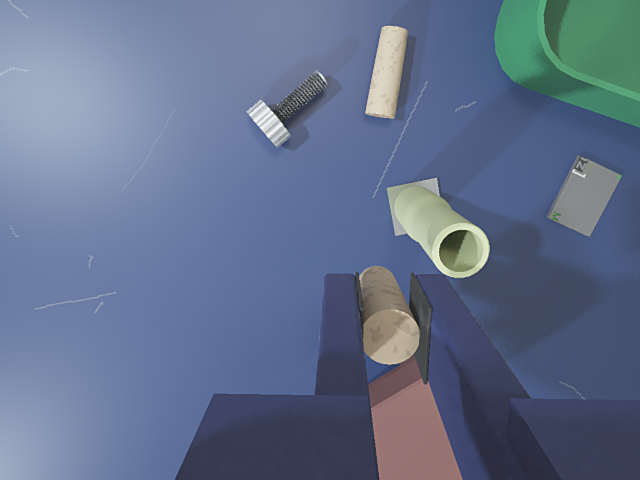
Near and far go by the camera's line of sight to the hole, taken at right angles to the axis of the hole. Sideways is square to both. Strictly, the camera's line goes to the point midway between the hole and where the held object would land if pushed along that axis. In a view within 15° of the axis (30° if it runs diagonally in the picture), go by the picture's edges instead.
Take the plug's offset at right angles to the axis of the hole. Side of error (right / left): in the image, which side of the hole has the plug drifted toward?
Left
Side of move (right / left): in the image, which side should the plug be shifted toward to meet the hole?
Right
